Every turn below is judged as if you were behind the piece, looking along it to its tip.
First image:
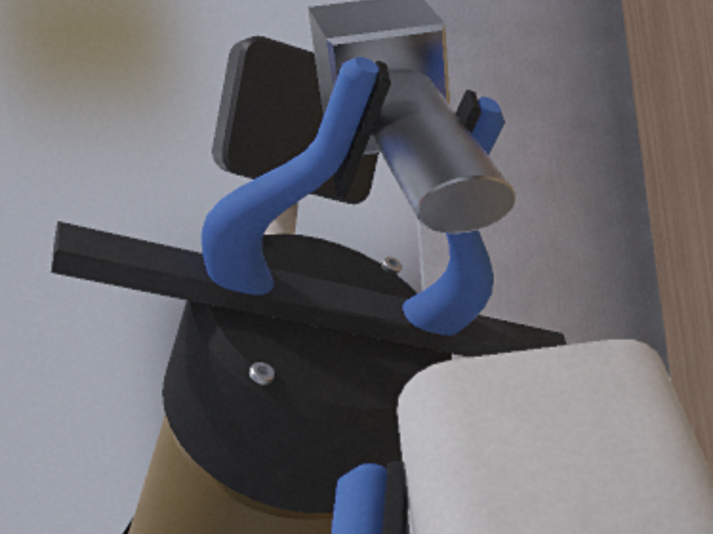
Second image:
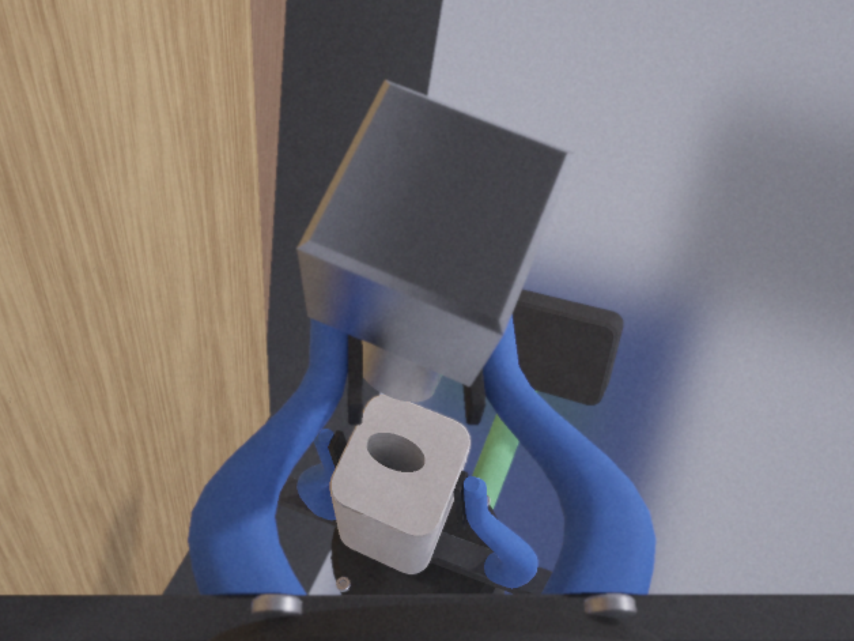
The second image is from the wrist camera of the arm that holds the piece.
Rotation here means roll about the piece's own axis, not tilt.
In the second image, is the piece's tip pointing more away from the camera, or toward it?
away

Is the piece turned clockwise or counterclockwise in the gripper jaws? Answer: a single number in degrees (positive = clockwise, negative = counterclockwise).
24
